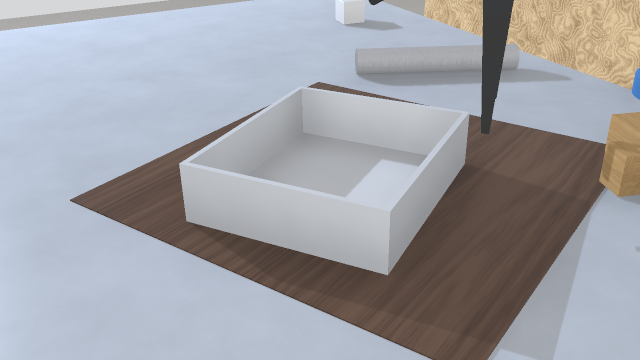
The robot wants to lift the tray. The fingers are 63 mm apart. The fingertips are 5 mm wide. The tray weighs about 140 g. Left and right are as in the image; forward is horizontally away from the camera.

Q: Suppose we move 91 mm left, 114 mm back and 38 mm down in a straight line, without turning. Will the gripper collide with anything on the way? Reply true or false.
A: true
